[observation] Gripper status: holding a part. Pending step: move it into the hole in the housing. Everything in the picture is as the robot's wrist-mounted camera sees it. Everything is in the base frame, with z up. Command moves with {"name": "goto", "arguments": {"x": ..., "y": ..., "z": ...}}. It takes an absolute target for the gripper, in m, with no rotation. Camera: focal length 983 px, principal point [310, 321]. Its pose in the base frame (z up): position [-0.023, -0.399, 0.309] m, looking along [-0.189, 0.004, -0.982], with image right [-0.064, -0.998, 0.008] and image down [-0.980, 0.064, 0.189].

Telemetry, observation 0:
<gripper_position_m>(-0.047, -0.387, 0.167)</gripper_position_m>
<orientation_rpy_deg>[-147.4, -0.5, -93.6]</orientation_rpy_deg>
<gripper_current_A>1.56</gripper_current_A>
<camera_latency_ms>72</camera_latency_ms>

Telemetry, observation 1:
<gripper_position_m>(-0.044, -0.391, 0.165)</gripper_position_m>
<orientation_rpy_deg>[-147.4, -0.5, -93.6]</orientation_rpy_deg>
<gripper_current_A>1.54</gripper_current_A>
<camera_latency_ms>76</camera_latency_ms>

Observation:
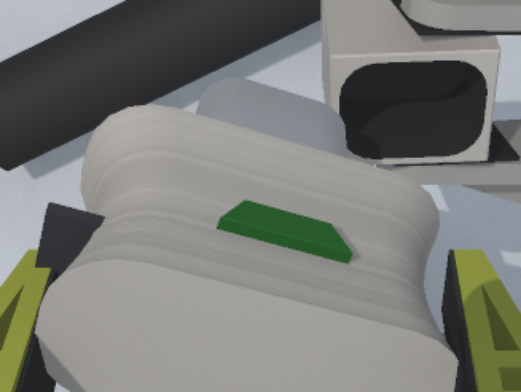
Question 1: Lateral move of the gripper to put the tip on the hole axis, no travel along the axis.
{"name": "goto", "arguments": {"x": -0.047, "y": -0.418, "z": 0.163}}
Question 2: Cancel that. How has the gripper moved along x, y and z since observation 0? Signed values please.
(0.003, -0.004, -0.002)
